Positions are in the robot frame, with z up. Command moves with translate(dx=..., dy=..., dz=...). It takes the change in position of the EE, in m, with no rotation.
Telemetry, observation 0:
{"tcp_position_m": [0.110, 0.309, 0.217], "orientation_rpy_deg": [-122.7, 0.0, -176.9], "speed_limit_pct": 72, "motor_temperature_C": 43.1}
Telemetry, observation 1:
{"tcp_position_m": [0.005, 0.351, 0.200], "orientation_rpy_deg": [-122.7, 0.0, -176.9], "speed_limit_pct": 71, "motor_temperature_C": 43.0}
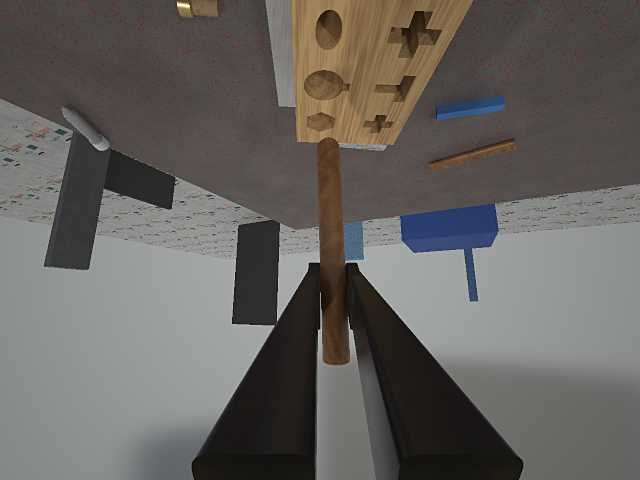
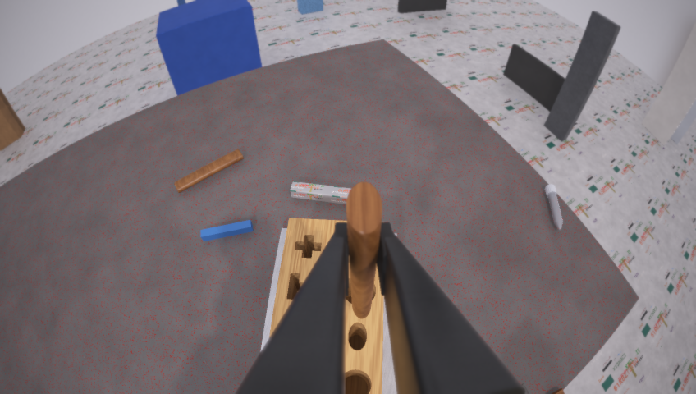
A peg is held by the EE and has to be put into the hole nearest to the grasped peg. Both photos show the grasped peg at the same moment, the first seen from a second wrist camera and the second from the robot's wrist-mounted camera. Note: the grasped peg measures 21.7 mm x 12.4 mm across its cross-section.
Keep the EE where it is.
translate(dx=0.000, dy=0.000, dz=0.000)

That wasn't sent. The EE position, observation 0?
[0.110, 0.309, 0.217]

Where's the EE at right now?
[0.005, 0.351, 0.200]
